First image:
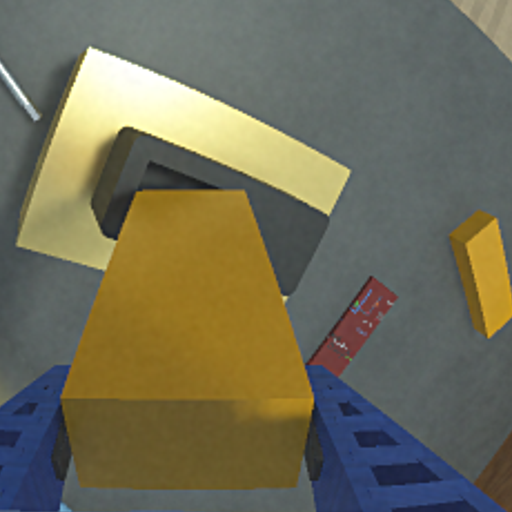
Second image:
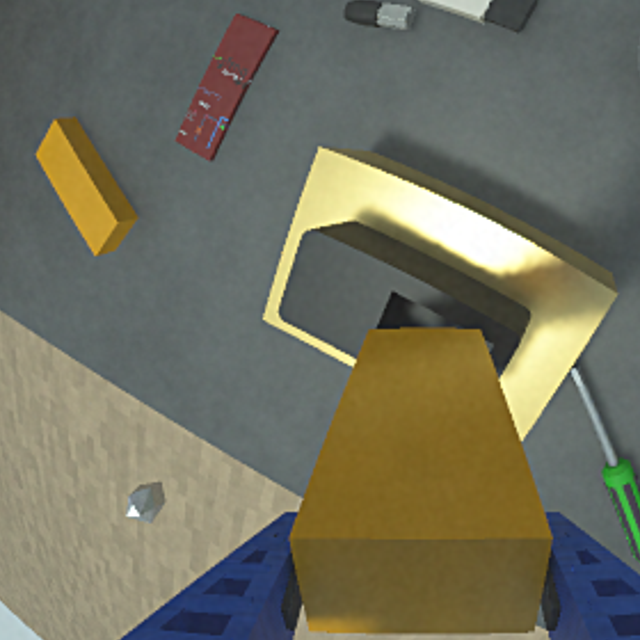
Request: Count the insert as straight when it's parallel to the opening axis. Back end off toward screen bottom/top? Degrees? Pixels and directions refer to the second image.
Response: Toward screen top, 2°
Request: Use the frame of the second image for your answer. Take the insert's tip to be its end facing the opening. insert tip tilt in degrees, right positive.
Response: -17
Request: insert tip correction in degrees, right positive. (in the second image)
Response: 17
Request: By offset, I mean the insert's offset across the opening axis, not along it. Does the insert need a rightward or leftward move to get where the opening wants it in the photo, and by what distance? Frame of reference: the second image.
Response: Leftward, 2 mm
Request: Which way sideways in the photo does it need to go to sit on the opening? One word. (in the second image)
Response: left
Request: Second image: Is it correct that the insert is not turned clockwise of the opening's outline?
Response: Yes
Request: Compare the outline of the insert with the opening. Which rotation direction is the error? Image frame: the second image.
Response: Counterclockwise
